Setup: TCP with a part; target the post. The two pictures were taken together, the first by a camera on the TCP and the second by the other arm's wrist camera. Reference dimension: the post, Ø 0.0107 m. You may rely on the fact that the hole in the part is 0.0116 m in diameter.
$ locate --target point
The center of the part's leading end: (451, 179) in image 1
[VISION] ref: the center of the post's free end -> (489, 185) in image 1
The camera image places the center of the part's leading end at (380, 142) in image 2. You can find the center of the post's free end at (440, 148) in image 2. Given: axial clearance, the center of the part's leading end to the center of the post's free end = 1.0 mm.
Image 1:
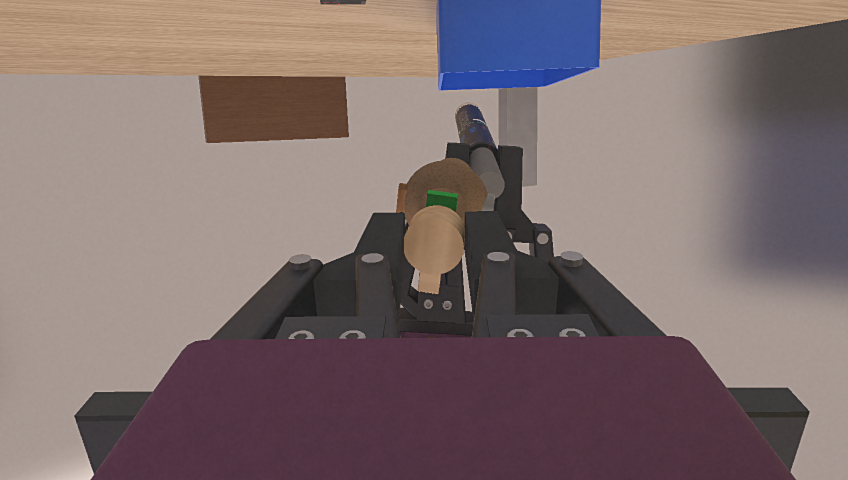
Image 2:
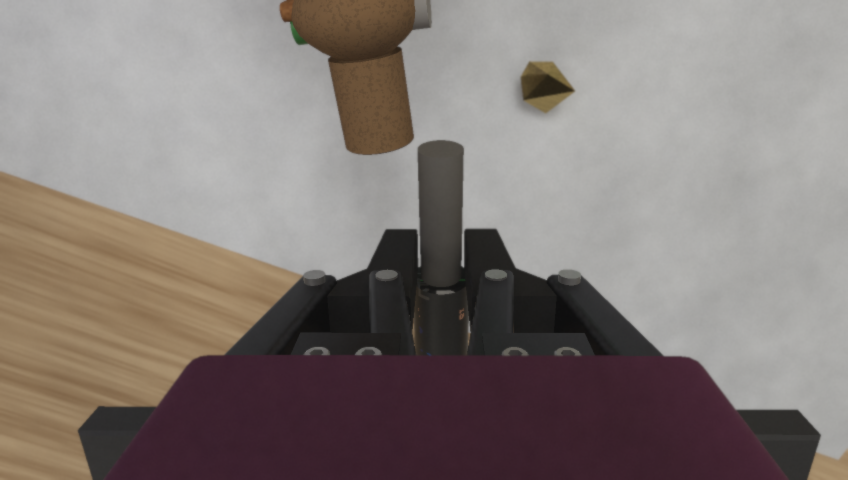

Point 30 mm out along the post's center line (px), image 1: (498, 214)
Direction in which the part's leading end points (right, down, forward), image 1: [0.12, -0.36, 0.92]
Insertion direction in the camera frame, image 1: [0.01, -0.40, 0.92]
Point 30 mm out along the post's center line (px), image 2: (440, 9)
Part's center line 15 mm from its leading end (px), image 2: (368, 77)
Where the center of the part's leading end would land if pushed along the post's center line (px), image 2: (380, 146)
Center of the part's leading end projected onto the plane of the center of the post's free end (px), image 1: (451, 178)
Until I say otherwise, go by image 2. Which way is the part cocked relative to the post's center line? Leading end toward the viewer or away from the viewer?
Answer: Toward
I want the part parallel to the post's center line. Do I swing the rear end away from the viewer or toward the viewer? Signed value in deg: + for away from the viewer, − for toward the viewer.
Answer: -2
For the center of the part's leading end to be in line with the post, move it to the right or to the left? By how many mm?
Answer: 14 mm right
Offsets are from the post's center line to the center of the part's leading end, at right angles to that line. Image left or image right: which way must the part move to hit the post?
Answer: Image right
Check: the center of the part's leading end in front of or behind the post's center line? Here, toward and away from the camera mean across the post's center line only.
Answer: Behind
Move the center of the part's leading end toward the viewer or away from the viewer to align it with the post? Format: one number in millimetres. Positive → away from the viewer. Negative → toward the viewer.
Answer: -3
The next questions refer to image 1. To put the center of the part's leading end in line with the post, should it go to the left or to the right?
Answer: Right
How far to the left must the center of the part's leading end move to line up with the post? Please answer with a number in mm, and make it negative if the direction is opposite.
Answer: -13
